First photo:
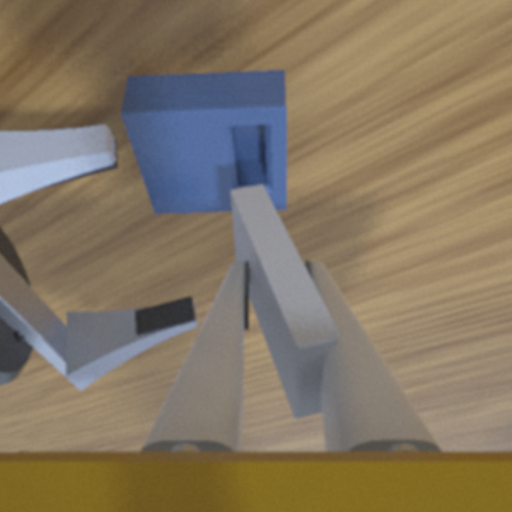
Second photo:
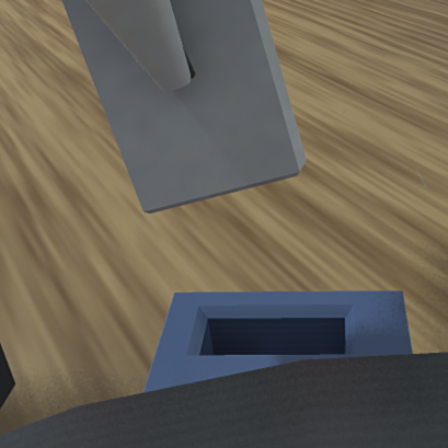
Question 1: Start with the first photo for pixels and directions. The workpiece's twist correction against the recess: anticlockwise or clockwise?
The twist correction is anticlockwise.
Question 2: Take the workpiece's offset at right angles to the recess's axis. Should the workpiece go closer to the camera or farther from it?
Farther
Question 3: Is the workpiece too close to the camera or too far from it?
Too close
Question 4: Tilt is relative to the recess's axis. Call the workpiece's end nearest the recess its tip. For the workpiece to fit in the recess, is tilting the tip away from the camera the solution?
No
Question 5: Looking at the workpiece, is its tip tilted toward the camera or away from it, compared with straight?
away
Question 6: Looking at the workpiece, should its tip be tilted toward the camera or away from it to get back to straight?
toward
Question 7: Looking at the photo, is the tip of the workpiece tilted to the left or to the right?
To the left.
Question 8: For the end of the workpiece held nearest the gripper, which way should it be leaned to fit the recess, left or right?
left
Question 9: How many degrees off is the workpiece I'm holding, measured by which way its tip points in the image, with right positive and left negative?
-15°
